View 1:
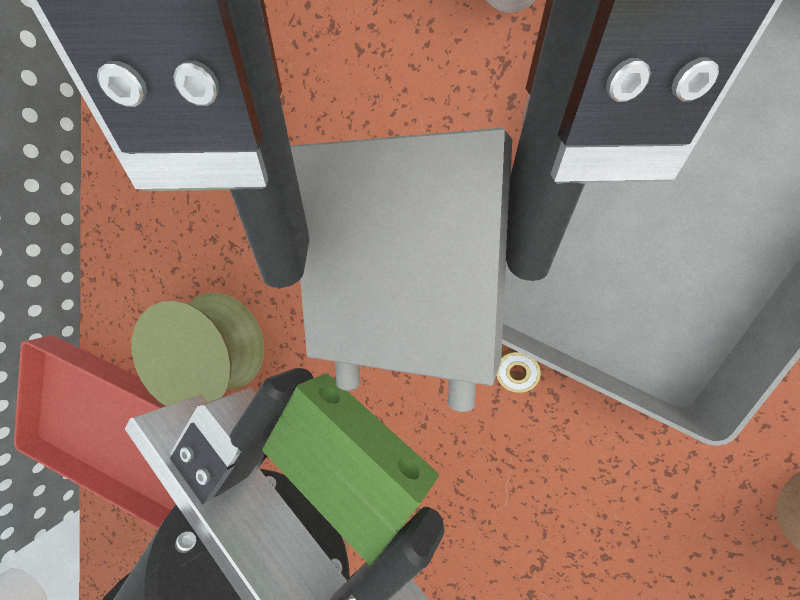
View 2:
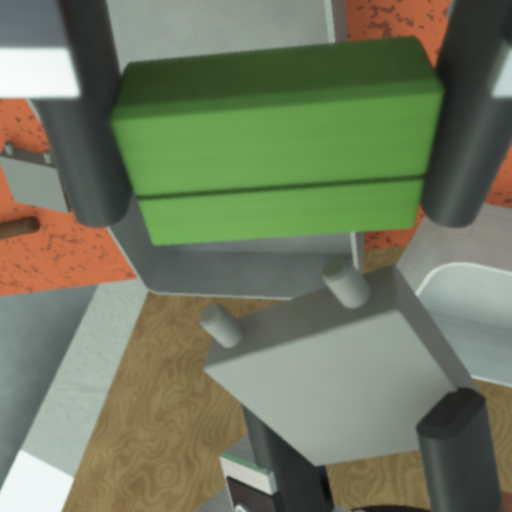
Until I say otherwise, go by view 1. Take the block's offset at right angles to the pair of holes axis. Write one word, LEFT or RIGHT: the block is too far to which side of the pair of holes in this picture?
RIGHT
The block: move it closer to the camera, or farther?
Farther
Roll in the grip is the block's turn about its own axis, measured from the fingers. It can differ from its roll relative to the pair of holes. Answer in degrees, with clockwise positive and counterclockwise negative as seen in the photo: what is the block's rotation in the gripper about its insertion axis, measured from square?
+24.3°
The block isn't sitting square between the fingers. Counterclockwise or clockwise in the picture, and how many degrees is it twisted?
Clockwise, 24.3°
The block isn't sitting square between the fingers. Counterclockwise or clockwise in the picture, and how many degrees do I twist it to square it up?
Counterclockwise, 24.3°
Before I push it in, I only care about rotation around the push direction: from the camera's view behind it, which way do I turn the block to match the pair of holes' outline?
Clockwise
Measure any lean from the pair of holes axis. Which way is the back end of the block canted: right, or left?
It's canted left.
